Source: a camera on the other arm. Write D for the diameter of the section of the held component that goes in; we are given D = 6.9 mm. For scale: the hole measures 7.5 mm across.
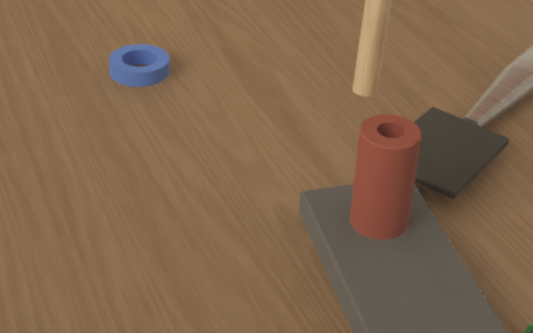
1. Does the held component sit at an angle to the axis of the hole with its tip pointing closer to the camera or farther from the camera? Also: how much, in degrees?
8 degrees closer

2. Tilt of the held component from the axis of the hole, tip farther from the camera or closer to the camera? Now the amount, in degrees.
8 degrees closer
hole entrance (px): (390, 130)

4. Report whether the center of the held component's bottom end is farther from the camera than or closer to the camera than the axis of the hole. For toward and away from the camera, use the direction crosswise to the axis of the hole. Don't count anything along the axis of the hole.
farther

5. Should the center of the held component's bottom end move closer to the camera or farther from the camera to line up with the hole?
closer
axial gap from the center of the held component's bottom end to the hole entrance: 4.3 mm
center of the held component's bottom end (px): (364, 91)
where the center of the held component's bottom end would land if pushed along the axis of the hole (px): (363, 104)
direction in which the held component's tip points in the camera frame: [-0.15, 0.93, 0.34]
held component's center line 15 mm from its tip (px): (372, 40)

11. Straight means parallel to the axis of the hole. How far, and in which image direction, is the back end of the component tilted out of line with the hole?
2° to the right

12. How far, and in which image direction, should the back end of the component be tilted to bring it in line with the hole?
2° to the left
